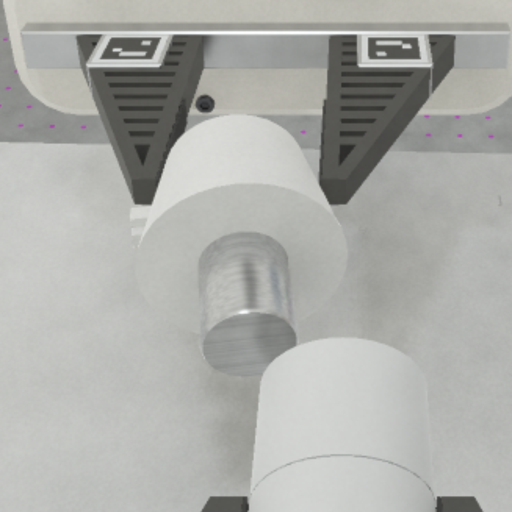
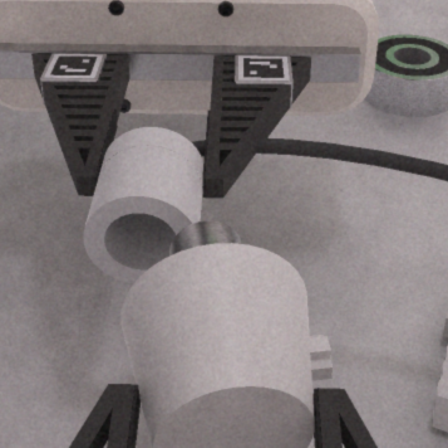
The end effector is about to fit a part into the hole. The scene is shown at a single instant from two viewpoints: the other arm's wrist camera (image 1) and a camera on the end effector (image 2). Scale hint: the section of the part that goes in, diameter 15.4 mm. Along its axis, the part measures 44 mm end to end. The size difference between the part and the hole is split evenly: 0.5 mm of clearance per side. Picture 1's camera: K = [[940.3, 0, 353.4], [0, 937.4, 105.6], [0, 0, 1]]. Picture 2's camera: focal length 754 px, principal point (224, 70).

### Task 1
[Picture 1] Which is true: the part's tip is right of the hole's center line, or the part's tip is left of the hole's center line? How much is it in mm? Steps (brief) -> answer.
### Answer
Tip at (250, 345), hole at (343, 391)
Gap along the axis ≈ 5.6 mm
Pushed straight in, it lands at (246, 375)
Its miss has a component of 97.6 px left
Scale that way ≈ 6.58 px/mm
Offset = 97.6 / 6.58 = 14.8 mm
Answer: left, 14.8 mm
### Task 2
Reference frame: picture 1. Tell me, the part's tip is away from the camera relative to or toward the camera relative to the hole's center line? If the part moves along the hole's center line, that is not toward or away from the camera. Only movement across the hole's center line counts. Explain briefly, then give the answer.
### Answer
Picture 1: tip at (250, 345), hole at (343, 391)
Picture 2: tip at (205, 246), hole at (140, 242)
Let g be the gap along the axis, d the offset away from picture 1's camera, and s the offset to the right in picture 1
s ≈ -14.8 mm
In picture 1 it looks 6.7 mm out along the axis: 0.81 g - 0.59 d - 0.04 s = 6.7
In picture 2 it looks -1.2 mm out along the axis: 0.67 g + 0.72 d + 0.19 s = -1.2
Solving: g = 5.5 mm, d = -2.8 mm
Answer: toward
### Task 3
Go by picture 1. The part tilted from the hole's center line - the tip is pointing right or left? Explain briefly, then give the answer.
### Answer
Tip at (250, 345)
30 mm back along its center line: (239, 218)
If it were straight, that would be at (264, 211)
The difference has a component of 24.9 px left
At about 5.54 px/mm, that's 24.9 / 5.54 = 4.5 mm
Its back end leans asin(4.5 / 30) = 9° that way, so its tip points right
Answer: right
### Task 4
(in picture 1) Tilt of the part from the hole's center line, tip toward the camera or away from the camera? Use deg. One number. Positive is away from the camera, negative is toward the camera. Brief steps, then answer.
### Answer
Tip at (250, 345)
30 mm back along its center line: (239, 218)
If it were straight, that would be at (264, 211)
The difference has a component of 6.4 px away from the camera
At about 3.99 px/mm, that's 6.4 / 3.99 = 1.6 mm
Its back end leans asin(1.6 / 30) = 3° that way, so its tip points toward the camera
Answer: -3
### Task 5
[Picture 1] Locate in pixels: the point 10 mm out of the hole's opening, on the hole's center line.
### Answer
(344, 339)
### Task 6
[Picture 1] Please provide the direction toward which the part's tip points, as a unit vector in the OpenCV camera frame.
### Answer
[0.15, 0.56, -0.81]
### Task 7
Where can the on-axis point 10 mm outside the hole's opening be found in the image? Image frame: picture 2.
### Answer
(135, 274)
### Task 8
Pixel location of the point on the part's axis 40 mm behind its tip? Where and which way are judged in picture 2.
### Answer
(231, 417)
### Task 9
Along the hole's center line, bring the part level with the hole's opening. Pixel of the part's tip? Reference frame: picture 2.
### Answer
(206, 229)
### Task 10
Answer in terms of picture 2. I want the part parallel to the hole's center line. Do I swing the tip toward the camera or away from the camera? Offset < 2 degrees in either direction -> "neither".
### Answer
neither
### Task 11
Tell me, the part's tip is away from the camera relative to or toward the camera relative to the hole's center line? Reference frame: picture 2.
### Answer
toward
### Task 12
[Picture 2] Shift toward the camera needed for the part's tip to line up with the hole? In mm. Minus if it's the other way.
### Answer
-5.8
